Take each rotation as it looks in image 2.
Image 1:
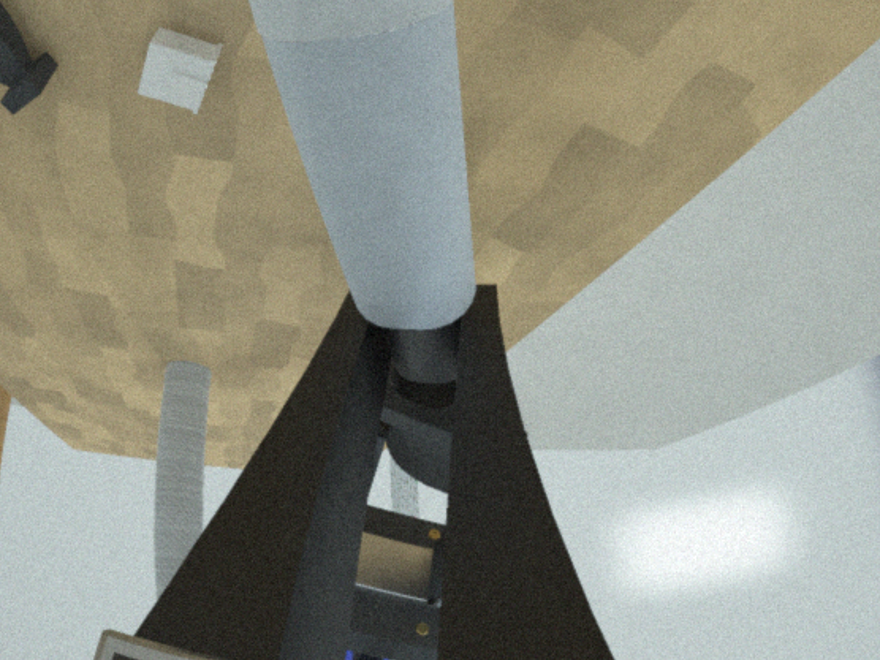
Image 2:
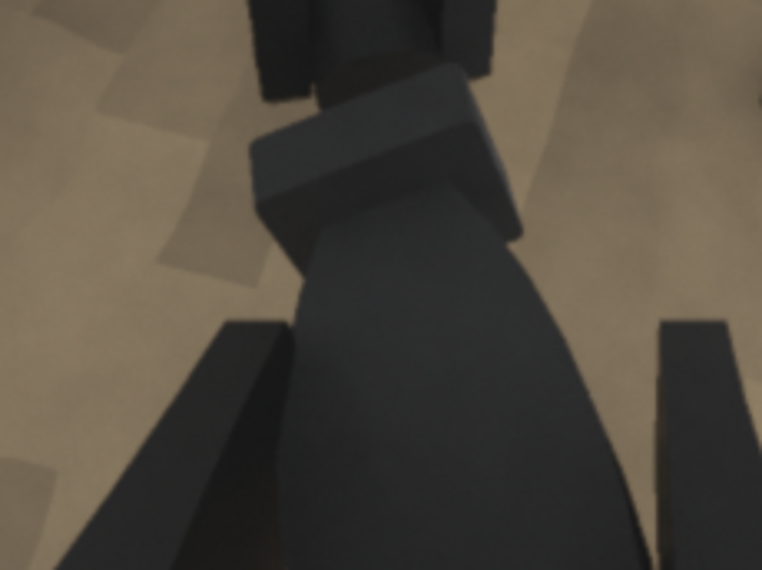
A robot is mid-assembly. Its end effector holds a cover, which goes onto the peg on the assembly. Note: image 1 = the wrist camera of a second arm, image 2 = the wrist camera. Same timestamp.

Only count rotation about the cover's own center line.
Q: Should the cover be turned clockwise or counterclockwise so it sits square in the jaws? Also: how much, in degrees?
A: 12° clockwise
